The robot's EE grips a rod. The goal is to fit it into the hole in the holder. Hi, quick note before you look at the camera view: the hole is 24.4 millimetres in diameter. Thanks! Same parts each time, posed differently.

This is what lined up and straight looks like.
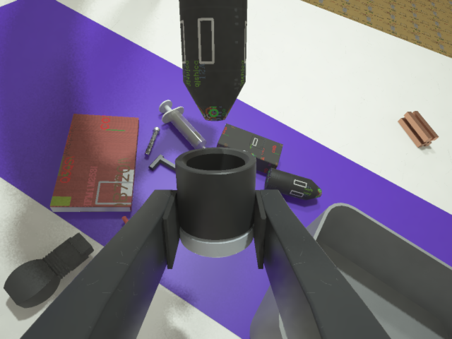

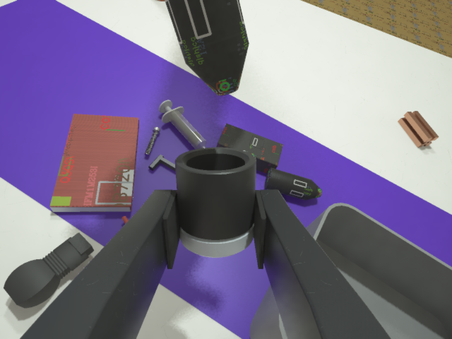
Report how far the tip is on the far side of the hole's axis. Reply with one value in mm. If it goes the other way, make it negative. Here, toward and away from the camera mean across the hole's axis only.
-1.5
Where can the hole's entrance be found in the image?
(215, 158)

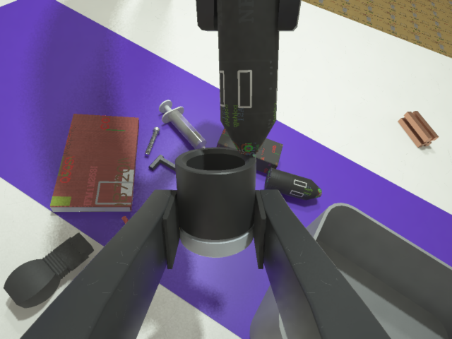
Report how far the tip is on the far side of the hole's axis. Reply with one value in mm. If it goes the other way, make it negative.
7.8
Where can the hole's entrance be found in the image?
(215, 158)
